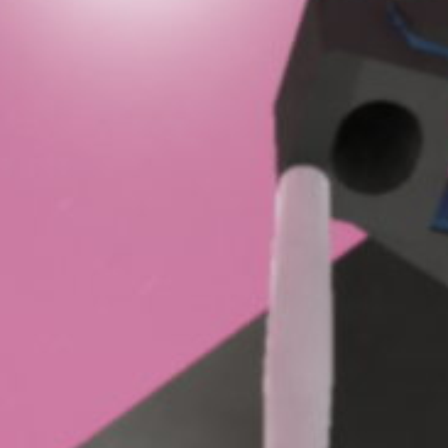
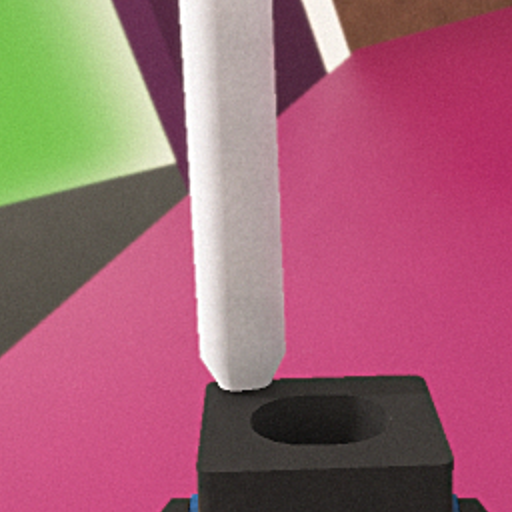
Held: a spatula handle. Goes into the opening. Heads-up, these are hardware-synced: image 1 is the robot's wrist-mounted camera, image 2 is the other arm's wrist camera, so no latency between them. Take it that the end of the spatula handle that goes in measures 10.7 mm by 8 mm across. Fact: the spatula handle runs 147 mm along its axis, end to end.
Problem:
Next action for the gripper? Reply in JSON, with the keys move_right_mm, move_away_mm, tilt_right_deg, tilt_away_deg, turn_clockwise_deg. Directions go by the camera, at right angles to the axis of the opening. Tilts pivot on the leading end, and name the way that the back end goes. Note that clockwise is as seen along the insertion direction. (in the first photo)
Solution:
{"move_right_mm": 12.4, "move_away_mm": -4.2, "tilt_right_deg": 3, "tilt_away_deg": 0, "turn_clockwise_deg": 8}
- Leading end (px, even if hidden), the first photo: (302, 185)
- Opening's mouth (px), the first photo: (376, 148)
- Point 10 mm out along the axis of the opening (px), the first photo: (382, 175)
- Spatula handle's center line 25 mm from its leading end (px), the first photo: (301, 262)
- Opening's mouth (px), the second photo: (320, 418)
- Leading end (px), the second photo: (245, 383)
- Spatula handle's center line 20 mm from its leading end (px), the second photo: (237, 229)
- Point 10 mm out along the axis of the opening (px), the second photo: (319, 339)
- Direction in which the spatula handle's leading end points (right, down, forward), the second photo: [0.03, 0.98, 0.22]
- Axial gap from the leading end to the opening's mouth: 0.8 mm
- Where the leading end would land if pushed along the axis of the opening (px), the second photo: (245, 389)
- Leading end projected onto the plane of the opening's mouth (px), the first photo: (302, 183)
